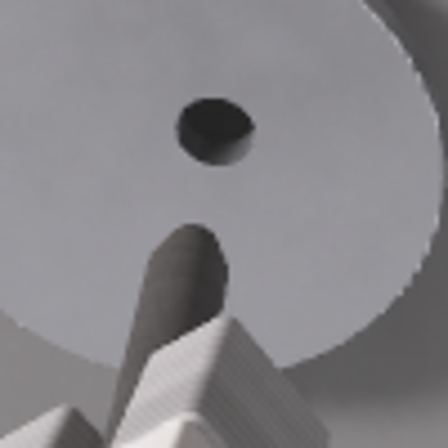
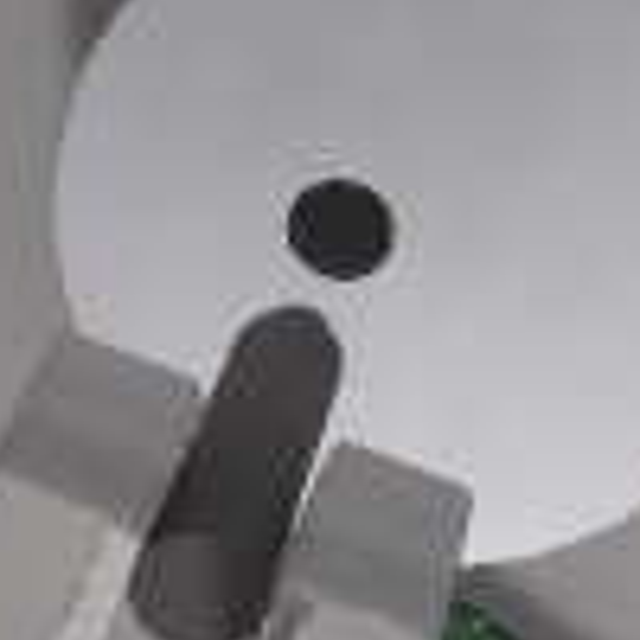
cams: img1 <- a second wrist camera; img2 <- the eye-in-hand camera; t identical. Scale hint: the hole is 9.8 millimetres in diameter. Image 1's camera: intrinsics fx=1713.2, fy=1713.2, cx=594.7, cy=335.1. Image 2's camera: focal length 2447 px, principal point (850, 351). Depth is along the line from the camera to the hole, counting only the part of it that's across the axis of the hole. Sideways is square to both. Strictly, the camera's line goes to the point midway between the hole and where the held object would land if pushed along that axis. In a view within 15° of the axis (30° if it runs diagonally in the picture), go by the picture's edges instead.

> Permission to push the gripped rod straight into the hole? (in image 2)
Yes. It's lined up and straight, so guide it straight in.
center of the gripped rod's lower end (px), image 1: (194, 244)
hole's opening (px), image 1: (215, 132)
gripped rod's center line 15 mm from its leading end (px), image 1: (177, 322)
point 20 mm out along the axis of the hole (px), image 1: (197, 218)
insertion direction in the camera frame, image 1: [-0.07, -0.59, 0.80]
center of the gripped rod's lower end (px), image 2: (297, 335)
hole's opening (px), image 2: (340, 230)
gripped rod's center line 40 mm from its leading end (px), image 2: (207, 567)
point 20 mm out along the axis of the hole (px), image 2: (309, 313)
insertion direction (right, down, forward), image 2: [-0.06, -0.39, 0.92]
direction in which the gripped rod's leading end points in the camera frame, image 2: [-0.06, -0.39, 0.92]
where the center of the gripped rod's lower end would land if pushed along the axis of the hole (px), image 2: (339, 228)
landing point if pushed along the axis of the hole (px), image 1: (218, 132)
